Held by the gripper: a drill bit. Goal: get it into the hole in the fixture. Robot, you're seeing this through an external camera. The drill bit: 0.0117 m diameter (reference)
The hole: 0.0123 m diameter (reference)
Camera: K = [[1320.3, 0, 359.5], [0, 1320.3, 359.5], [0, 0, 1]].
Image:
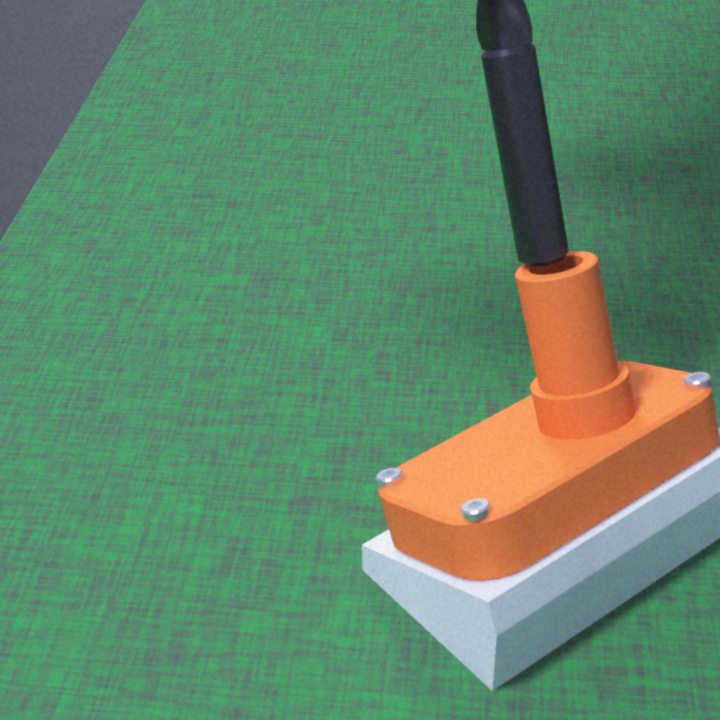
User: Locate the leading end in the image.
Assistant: (543, 259)
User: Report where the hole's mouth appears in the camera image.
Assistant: (555, 265)
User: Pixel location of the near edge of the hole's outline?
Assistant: (557, 273)
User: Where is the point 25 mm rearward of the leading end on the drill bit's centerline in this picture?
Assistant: (525, 152)
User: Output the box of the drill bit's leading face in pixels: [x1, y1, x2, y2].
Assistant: [523, 252, 564, 266]
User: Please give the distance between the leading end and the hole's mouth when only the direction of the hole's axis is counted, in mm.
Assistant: 1
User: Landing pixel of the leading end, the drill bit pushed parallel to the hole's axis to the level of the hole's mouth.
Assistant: (544, 263)
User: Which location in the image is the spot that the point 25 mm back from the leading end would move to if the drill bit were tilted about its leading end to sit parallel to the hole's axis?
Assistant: (521, 152)
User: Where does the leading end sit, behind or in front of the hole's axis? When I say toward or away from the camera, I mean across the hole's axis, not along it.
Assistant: behind
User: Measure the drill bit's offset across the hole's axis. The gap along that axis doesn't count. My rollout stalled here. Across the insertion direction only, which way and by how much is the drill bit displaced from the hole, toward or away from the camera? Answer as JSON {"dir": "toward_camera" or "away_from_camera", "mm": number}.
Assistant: {"dir": "away_from_camera", "mm": 3}
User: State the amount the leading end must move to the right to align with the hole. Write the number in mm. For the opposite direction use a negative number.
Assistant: 2
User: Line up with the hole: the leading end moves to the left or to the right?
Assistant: right
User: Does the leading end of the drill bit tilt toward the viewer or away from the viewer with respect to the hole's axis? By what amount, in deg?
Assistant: 1 deg away
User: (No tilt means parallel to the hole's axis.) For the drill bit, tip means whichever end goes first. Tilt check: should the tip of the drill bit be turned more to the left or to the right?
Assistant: right
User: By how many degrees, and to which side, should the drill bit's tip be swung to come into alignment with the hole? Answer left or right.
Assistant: 2 degrees, right
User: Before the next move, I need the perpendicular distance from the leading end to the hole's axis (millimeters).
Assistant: 4
